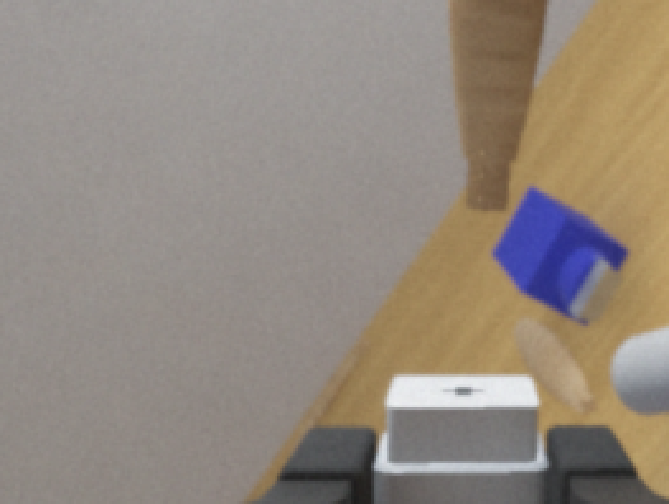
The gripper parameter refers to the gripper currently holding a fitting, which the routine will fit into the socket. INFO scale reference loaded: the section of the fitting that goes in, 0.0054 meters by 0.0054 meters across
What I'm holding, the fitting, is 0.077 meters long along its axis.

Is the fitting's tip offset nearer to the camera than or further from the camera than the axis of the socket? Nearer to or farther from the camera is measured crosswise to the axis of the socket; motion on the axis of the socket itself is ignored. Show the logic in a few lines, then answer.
Tip at [486, 209], socket at [463, 390]
Gap along the axis ≈ 24.8 mm
Pushed straight in, it lands at [483, 395]
Its miss has a component of 4.3 px nearer to the camera
Scale that way ≈ 1.56 px/mm
Offset = 4.3 / 1.56 = 2.8 mm
So: Nearer
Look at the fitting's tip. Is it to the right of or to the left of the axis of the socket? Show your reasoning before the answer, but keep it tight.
Tip at [486, 209], socket at [463, 390]
Gap along the axis ≈ 24.8 mm
Pushed straight in, it lands at [483, 395]
Its miss has a component of 20.6 px to the right
Scale that way ≈ 7.48 px/mm
Offset = 20.6 / 7.48 = 2.8 mm
So: Right
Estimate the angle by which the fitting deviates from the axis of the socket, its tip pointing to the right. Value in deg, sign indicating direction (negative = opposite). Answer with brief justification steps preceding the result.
Tip at [486, 209]
20 mm back along its center line: [495, 54]
If it were straight, that would be at [488, 53]
The difference has a component of 6.5 px to the right
At about 7.85 px/mm, that's 6.5 / 7.85 = 0.8 mm
Its back end leans asin(0.8 / 20) = 2° that way, so its tip points to the left
So: -2
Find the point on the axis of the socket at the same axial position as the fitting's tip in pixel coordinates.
[465, 208]
